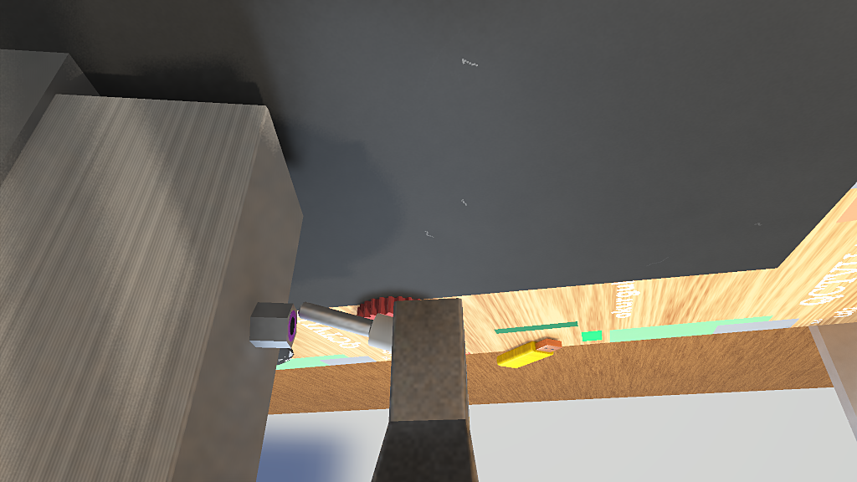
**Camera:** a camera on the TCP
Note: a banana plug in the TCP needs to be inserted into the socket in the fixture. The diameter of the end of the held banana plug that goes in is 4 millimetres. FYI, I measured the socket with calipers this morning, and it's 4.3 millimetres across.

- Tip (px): [300, 309]
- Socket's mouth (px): [292, 325]
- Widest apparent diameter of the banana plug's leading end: 12 px
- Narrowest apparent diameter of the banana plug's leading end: 4 px
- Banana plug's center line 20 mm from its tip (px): [382, 331]
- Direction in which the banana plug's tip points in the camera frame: [-0.96, -0.23, 0.13]
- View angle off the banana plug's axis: 69°
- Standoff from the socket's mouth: 2 mm
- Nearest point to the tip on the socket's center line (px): [299, 326]
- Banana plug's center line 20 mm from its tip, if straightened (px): [386, 312]
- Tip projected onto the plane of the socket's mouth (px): [293, 309]

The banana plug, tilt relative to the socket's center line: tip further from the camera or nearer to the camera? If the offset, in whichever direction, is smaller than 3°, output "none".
Further

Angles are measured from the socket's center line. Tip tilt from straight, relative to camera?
8° away from the camera.

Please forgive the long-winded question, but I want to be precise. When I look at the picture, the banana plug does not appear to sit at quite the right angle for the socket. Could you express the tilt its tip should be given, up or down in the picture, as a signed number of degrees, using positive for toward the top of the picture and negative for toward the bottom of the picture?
-13°
